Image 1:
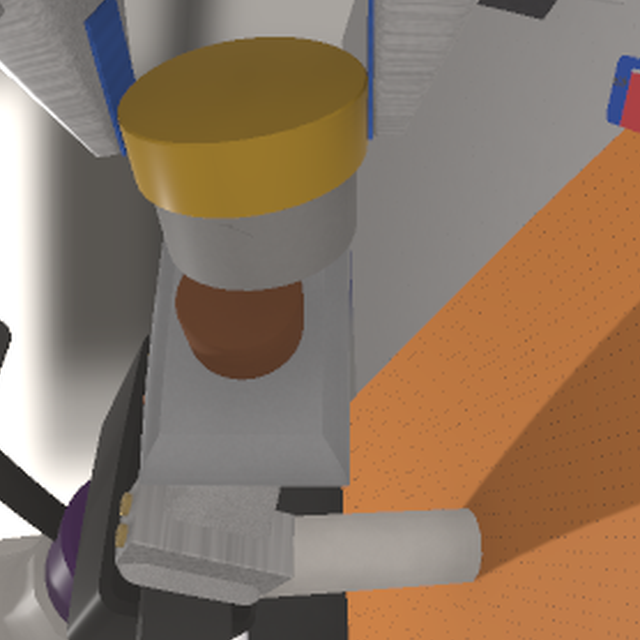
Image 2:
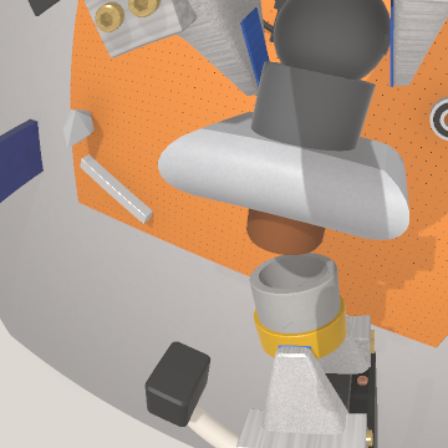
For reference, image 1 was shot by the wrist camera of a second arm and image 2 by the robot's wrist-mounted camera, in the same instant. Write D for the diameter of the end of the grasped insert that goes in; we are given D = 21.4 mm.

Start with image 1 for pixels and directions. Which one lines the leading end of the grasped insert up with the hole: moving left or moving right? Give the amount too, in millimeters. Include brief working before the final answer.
Tip at [238, 292], hole at [261, 227]
Gap along the axis ≈ 14.2 mm
Pushed straight in, it lands at [223, 226]
Its miss has a component of 36.9 px left
Scale that way ≈ 6.86 px/mm
Offset = 36.9 / 6.86 = 5.4 mm
So: right, 5.4 mm

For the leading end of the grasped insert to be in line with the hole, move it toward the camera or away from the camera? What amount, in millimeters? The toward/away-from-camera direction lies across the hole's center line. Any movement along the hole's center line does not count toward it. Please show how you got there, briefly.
Image 1: tip at [238, 292], hole at [261, 227]
Image 2: tip at [284, 234], hole at [293, 270]
Let g be the gap along the axis, d the offset away from image 1's camera, and s the offset to the right in image 1
s ≈ -5.4 mm
In image 1 it looks 10.0 mm out along the axis: 0.79 g - 0.62 d - 0.02 s = 10.0
In image 2 it looks -1.0 mm across the axis (right is positive): 0.86 d + 0.51 s = -1.0
Solving: g = 14.1 mm, d = 2.0 mm
So: toward, 2.0 mm

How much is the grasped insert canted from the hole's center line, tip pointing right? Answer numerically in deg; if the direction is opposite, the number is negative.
1

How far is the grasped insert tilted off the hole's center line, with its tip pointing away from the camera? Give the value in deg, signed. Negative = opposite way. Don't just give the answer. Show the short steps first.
Tip at [238, 292]
50 mm back along its center line: [260, 391]
If it were straight, that would be at [274, 450]
The difference has a component of 53.9 px away from the camera
At about 3.54 px/mm, that's 53.9 / 3.54 = 15.2 mm
Its back end leans asin(15.2 / 50) = 18° that way, so its tip points toward the camera
So: -18
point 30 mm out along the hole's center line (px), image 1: [282, 355]
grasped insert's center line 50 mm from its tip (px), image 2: [327, 48]
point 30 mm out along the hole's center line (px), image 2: [281, 174]
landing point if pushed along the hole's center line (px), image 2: [291, 279]
